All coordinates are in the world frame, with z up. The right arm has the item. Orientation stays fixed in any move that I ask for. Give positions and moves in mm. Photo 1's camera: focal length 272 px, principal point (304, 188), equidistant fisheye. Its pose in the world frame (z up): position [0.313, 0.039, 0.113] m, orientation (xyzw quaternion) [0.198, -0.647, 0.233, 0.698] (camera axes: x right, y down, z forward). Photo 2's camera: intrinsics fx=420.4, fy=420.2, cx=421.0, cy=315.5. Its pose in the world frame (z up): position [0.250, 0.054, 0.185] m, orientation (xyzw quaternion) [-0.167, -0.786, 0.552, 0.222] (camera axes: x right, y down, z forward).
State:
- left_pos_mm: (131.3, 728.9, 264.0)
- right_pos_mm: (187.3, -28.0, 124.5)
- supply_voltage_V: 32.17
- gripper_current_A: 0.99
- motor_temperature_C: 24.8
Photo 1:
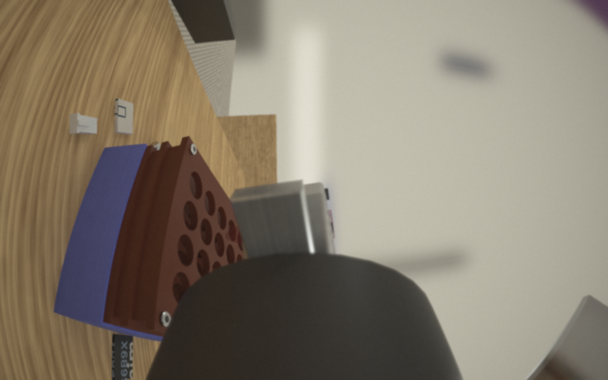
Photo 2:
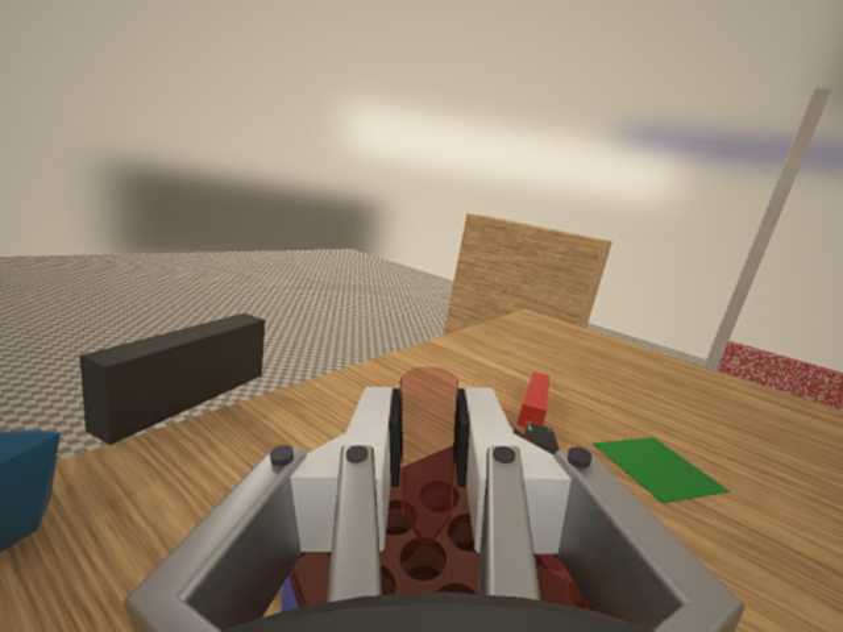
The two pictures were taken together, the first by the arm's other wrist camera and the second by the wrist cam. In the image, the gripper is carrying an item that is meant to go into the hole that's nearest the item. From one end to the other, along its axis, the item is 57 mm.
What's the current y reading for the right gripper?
-28.0
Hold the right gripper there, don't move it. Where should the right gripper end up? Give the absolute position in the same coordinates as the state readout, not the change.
(187.3, -28.0, 124.5)
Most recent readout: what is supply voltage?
32.17 V
